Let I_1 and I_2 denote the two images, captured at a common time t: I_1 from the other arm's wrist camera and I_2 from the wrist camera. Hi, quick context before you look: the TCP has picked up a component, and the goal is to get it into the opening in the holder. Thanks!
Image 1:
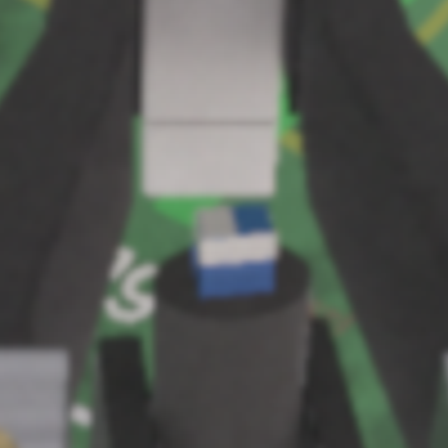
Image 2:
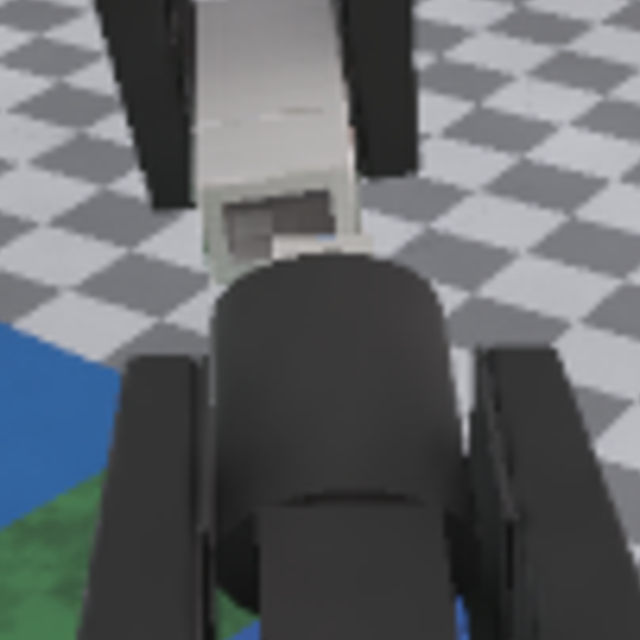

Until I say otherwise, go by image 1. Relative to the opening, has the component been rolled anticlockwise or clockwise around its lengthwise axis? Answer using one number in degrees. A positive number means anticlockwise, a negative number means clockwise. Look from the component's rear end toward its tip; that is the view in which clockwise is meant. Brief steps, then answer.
Across its tip, its midline runs from (198,224) to (271,217)
Matched to the opening, that would run from (197,220) to (272,220)
So it's rolled about 7° clockwise
=> -7
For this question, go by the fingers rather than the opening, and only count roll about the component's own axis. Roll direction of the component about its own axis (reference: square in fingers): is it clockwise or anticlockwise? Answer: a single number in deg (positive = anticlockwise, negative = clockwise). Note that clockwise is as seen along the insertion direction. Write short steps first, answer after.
Across its tip, its midline runs from (198,224) to (271,217)
Square in the fingers, that would run from (198,224) to (271,217)
So it's rolled about 0°
=> 0
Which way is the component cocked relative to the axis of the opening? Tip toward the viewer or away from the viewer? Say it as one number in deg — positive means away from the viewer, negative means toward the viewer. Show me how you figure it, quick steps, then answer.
Tip at (234,220)
30 mm back along its center line: (226,416)
If it were straight, that would be at (226,416)
The difference has a component of 0.0 px away from the viewer
At about 7.66 px/mm, that's 0.0 / 7.66 = 0.0 mm
Its rear end leans asin(0.0 / 30) = 0° that way
=> 0
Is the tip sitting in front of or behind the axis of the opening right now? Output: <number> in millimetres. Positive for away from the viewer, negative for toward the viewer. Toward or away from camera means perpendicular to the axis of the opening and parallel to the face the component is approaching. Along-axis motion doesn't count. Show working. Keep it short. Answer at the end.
Image 1: tip at (234,220), opening at (206,163)
Image 2: tip at (321,260), opening at (280,226)
Let g be the gap along the axis, d the offset away from image 1's camera, and s the offset to the right in image 1
s ≈ 3.0 mm
In image 1 it looks 5.4 mm out along the axis: 0.72 g - 0.69 d + 0.01 s = 5.4
In image 2 it looks 2.6 mm out along the axis: 0.48 g + 0.86 d - 0.14 s = 2.6
Solving: g = 7.1 mm, d = -0.4 mm
=> -0.4
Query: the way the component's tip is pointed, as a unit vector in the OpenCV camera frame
[-0.02, -0.82, -0.57]
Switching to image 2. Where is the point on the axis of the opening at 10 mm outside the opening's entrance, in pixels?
(284,295)
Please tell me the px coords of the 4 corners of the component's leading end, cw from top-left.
(271,236), (372,232), (371,284), (272,287)
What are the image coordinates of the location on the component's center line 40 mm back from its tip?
(351,604)
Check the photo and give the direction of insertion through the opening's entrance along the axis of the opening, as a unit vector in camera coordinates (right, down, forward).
[0.01, -0.61, 0.79]
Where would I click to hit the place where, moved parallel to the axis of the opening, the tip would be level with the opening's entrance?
(317,213)
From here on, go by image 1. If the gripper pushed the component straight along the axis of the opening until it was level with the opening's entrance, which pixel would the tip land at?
(237,168)
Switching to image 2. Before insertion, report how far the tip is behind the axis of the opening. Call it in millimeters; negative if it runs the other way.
-0.9
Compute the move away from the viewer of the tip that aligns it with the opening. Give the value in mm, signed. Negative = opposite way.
0.9
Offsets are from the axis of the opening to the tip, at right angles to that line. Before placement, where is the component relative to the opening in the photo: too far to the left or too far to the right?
It's too far to the right.
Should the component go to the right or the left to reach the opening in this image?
The left
